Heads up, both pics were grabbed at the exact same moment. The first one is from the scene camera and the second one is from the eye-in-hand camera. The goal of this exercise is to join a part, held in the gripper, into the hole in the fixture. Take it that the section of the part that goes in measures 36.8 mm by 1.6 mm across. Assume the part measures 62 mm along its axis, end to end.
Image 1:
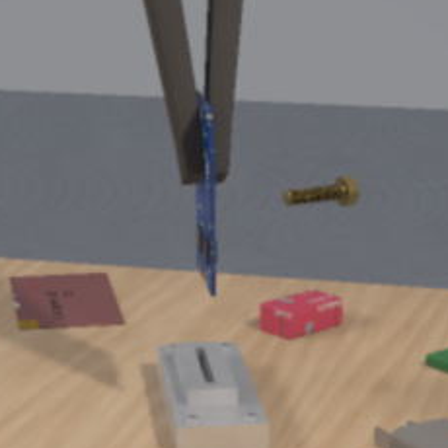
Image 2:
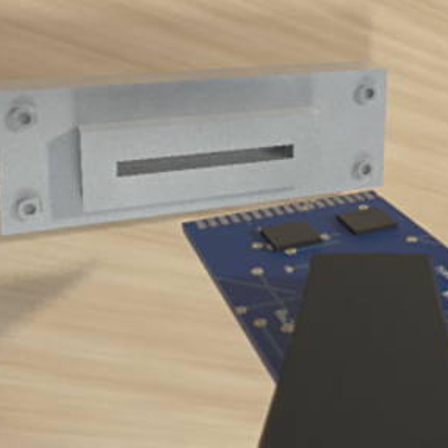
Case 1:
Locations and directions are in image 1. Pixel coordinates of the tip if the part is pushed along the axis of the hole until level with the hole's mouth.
[206, 369]
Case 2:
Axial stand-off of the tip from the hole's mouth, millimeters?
32.1 mm
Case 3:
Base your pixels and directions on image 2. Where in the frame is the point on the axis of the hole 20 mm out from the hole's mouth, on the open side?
[234, 191]
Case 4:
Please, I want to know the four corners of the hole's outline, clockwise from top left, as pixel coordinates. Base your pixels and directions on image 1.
[194, 347], [203, 347], [215, 382], [205, 382]
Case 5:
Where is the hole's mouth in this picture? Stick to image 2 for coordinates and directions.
[209, 159]
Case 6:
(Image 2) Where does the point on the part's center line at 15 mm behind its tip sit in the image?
[313, 241]
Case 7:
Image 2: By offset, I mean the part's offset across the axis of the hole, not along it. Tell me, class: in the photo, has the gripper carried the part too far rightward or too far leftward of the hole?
It has carried it too far rightward.
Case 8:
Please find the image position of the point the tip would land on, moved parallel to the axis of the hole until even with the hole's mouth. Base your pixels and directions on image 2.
[234, 156]
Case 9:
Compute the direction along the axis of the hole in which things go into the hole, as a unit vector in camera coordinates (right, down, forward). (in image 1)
[0.01, 0.95, 0.31]
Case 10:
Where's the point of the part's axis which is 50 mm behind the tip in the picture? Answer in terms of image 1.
[204, 136]
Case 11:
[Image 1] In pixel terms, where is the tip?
[206, 280]
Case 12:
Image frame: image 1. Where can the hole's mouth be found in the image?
[204, 364]
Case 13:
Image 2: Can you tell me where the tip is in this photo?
[282, 208]
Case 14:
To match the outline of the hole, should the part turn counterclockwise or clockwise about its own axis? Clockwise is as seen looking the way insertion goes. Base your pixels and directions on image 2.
clockwise
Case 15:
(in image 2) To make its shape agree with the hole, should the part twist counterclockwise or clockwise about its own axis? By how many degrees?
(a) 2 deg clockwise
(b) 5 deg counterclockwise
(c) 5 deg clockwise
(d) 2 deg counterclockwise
a
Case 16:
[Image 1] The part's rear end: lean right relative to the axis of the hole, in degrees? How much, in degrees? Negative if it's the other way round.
0
